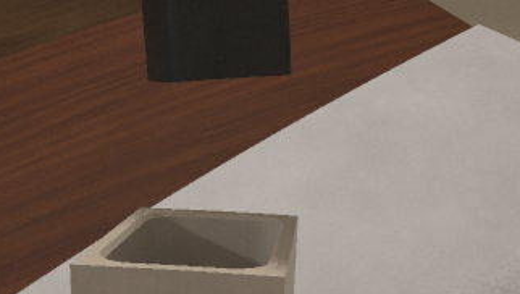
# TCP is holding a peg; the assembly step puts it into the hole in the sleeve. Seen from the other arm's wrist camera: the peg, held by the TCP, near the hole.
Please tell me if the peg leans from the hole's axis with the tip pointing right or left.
right
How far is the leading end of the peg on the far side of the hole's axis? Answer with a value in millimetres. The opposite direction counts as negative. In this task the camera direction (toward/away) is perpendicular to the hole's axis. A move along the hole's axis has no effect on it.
15.6
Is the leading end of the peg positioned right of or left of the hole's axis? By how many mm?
2.1 mm right
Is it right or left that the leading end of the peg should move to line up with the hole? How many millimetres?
2.1 mm left
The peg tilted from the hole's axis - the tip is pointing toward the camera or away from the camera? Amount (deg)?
0°
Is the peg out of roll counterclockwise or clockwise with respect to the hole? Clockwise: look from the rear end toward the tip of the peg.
counterclockwise
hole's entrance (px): (199, 235)
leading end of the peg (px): (214, 77)
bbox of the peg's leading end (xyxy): [145, 73, 297, 82]
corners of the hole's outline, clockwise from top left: (96, 259), (151, 211), (281, 218), (264, 269)
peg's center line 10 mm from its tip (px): (210, 26)
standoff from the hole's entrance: 28.3 mm
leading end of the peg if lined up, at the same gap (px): (202, 78)
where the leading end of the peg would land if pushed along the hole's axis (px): (211, 217)
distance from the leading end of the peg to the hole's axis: 15.8 mm
